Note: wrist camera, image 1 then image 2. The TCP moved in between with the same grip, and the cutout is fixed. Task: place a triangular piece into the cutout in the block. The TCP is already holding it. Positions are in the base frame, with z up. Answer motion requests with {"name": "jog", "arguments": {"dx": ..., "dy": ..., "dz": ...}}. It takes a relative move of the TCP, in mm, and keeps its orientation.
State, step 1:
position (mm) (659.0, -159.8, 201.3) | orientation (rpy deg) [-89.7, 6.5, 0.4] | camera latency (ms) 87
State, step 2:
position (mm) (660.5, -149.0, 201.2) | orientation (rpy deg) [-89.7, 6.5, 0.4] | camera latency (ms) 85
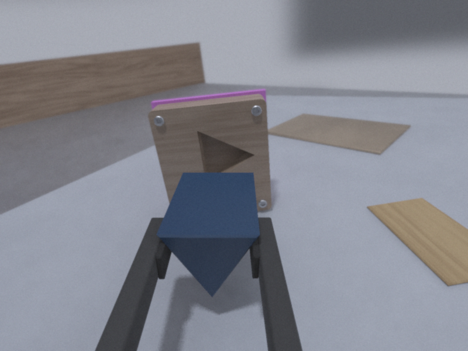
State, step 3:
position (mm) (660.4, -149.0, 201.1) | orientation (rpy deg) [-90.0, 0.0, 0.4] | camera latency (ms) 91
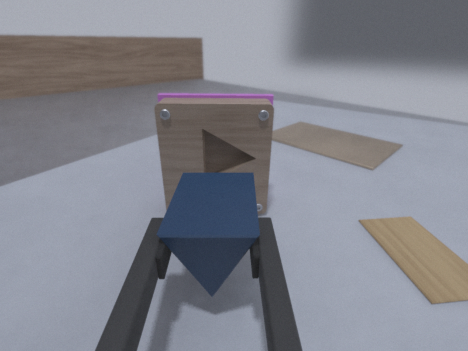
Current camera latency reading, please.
91 ms

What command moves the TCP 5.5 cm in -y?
{"name": "jog", "arguments": {"dx": 0.0, "dy": -55.0, "dz": 0.0}}
